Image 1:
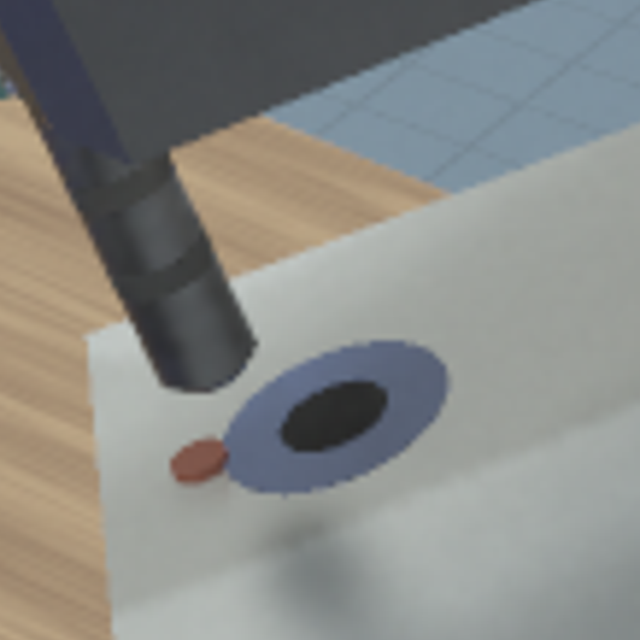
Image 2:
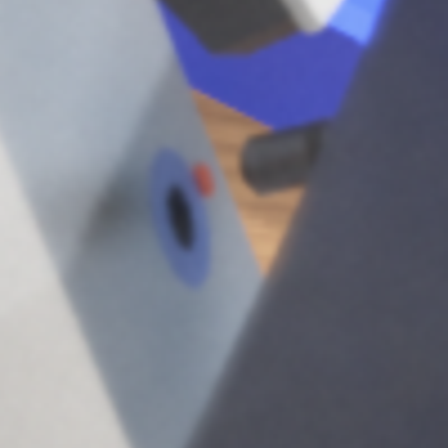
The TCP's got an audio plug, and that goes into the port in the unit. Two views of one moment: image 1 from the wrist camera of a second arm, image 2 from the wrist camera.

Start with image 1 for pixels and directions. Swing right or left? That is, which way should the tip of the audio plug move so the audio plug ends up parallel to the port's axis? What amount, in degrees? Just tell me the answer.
right, 1°
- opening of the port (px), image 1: x=334, y=417
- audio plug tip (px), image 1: x=213, y=372
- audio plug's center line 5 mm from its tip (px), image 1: x=154, y=249
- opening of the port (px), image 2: x=180, y=217
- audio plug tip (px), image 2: x=247, y=168
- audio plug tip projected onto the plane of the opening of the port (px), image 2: x=187, y=184
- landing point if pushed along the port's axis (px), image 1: x=256, y=458
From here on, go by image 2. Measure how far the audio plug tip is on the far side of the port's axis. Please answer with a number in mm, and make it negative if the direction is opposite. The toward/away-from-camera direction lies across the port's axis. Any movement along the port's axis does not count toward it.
+2
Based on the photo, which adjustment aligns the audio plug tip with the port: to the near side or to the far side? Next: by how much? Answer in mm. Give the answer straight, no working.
near side, 2 mm
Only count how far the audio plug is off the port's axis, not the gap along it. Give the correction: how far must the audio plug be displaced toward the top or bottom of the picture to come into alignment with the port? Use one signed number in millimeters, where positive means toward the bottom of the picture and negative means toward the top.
+2 mm
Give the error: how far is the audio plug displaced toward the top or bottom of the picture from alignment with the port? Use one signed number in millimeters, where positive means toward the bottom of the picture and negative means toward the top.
-2 mm
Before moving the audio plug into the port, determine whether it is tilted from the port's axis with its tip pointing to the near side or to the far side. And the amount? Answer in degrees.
far side, 1°
